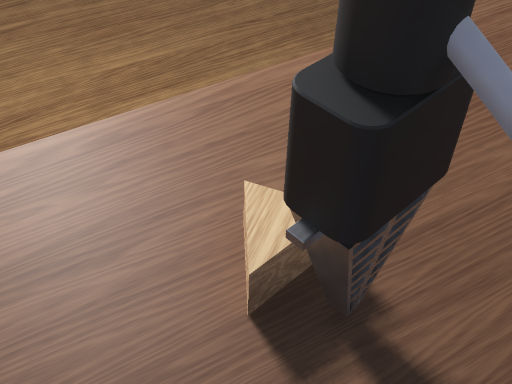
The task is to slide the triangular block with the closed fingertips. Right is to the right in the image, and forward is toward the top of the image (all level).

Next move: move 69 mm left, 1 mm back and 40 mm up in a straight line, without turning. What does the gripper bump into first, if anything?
The triangular block
